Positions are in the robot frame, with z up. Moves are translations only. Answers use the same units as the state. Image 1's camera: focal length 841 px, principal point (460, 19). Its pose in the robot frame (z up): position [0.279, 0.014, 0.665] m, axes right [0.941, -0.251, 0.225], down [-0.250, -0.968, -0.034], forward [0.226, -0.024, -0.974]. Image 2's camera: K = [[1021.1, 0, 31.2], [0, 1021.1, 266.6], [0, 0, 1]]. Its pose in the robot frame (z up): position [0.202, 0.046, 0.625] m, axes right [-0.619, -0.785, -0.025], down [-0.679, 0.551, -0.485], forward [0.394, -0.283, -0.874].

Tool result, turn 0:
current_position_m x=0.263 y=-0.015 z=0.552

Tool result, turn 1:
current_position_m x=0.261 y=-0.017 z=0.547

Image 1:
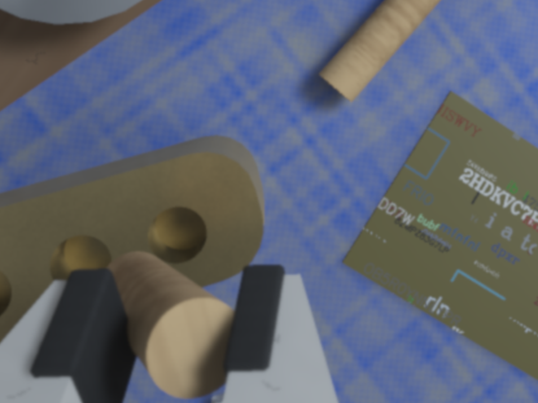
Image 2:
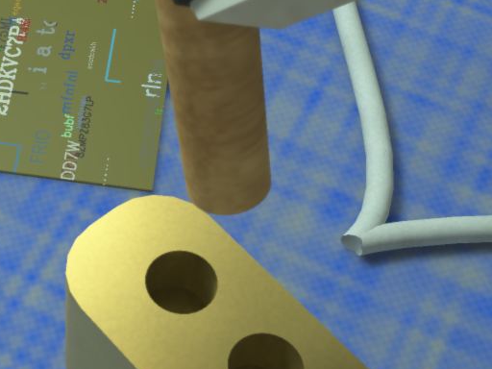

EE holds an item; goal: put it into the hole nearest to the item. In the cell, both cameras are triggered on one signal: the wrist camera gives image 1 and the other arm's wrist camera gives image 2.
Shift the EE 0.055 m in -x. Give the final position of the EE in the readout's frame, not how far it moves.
x=0.206 y=-0.017 z=0.547
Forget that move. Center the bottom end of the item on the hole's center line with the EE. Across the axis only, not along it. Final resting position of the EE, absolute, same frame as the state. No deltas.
x=0.265 y=-0.017 z=0.547
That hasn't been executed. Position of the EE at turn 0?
x=0.263 y=-0.015 z=0.552
